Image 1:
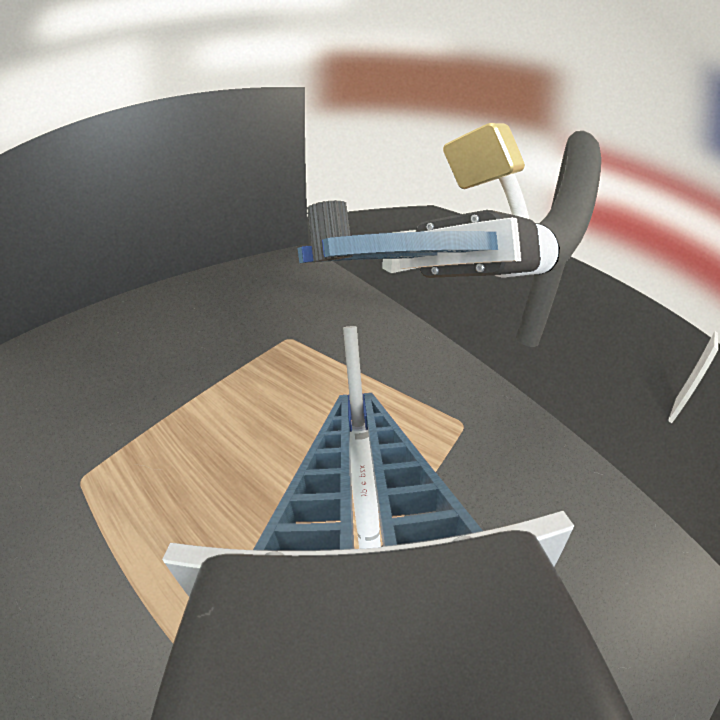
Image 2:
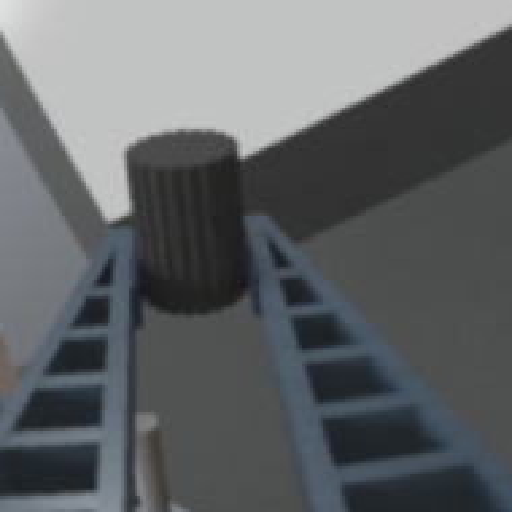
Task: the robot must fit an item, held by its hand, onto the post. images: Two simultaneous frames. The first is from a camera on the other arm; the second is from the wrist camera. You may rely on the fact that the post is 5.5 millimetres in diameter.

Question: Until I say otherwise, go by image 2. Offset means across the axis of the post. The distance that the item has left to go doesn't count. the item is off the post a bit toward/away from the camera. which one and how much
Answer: toward, 3.1 mm
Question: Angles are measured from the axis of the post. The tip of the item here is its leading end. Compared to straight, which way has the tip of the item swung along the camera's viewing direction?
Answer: Toward the camera
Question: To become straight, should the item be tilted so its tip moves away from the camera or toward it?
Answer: It should be tilted so its tip moves away from the camera.
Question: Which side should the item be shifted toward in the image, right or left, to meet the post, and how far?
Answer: Left, 11.6 mm
